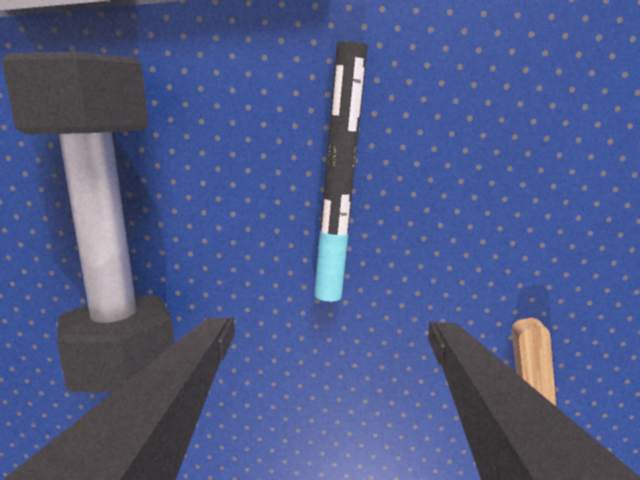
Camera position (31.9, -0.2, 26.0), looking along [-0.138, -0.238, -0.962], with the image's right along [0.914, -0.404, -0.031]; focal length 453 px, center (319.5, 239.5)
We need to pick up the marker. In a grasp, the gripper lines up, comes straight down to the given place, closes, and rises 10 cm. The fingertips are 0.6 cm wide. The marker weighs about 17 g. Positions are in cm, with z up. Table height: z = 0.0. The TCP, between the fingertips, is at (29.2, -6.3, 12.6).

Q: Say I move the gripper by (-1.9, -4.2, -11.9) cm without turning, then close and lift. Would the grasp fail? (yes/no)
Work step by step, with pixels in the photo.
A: Open fingertips: (278, 305) and (382, 307)
Their height above the table: 0.7 cm
Way in: clear.
Between the pads: nothing. They close 0.4 cm to the side of it.
Answer: yes
